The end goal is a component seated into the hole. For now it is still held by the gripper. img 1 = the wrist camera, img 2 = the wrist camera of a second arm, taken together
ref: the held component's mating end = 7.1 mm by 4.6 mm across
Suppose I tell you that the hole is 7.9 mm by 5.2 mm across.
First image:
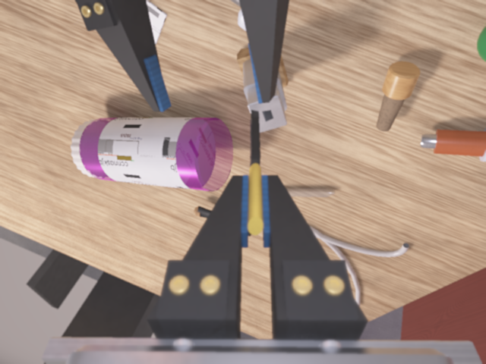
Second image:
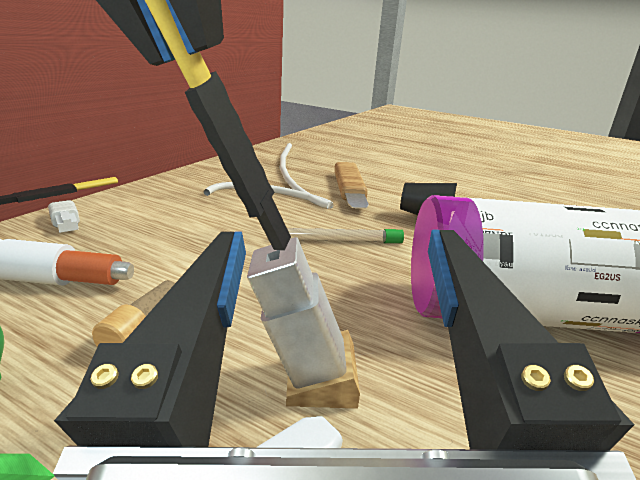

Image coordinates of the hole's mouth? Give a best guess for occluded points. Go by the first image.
[268, 115]

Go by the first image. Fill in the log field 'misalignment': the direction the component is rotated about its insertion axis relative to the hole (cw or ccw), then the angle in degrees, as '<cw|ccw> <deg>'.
cw 21

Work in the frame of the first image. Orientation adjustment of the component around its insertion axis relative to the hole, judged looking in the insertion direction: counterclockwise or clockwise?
counterclockwise

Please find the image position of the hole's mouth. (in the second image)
[273, 255]

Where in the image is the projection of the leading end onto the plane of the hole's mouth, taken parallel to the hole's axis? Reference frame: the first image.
[254, 109]

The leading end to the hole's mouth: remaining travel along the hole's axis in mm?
6 mm

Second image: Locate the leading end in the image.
[282, 244]

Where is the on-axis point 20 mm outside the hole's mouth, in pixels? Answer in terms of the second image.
[252, 208]

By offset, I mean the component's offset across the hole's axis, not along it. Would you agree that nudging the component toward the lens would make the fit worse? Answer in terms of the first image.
Yes

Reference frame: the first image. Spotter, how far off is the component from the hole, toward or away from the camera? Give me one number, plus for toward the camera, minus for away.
+5 mm

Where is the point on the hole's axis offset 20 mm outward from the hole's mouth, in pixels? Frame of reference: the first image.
[270, 135]

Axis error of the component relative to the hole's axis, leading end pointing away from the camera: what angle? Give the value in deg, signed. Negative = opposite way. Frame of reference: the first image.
10

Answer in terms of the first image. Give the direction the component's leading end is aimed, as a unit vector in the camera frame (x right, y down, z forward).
[0.03, -0.57, 0.82]

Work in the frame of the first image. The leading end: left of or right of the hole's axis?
left

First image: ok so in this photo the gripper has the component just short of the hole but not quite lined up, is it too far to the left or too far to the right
too far to the left

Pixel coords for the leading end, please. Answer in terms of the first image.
[254, 115]

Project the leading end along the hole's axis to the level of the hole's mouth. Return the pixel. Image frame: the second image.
[288, 259]

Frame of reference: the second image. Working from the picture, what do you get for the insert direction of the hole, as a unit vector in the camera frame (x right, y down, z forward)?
[0.32, 0.85, 0.42]

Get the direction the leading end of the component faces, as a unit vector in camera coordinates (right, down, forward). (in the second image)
[0.33, 0.75, 0.57]

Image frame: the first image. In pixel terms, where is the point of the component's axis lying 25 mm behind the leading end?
[254, 135]

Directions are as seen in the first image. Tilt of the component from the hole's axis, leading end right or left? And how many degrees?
1° right

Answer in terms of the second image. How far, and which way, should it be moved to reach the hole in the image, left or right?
5 mm left

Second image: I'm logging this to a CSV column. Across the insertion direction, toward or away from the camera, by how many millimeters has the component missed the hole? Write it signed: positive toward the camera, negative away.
8

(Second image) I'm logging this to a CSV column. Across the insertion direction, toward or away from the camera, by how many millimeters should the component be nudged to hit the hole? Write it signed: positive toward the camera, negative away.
-8
